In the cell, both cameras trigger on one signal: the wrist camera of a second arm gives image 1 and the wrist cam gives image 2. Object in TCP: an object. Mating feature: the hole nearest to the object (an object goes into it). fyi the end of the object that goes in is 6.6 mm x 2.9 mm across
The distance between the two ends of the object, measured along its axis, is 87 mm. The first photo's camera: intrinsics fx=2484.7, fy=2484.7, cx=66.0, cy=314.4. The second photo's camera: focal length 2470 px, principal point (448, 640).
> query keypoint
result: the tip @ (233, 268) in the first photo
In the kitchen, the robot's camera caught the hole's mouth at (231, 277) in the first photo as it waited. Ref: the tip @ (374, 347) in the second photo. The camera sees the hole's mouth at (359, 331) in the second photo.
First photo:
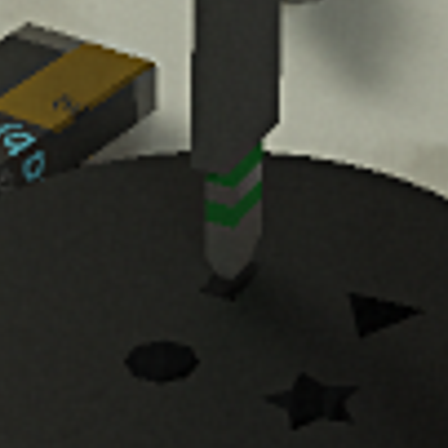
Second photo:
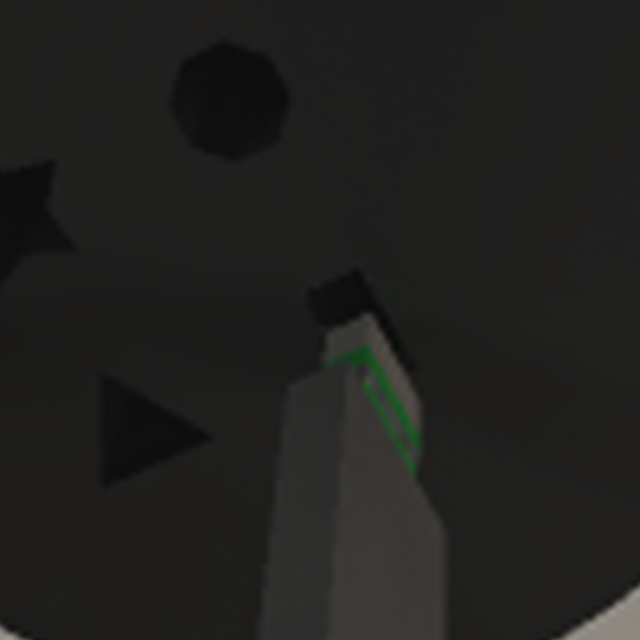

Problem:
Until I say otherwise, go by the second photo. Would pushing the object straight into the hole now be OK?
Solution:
Not yet. Shift the object 1 mm left and 1 mm to the near side. Then push it straight in.
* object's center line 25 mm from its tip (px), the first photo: (237, 45)
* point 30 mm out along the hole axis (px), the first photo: (231, 10)
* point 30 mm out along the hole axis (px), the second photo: (332, 574)
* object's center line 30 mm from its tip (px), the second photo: (359, 608)
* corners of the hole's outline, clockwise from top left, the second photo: (302, 293), (358, 267), (415, 368), (360, 393)
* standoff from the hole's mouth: 0 mm
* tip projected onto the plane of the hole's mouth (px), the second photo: (374, 345)
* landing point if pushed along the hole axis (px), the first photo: (233, 270)
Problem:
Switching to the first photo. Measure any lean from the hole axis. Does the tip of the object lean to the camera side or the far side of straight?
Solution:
It leans to the camera side, by 2°.
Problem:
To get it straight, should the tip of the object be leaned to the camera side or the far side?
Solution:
Lean it 2° to the far side.
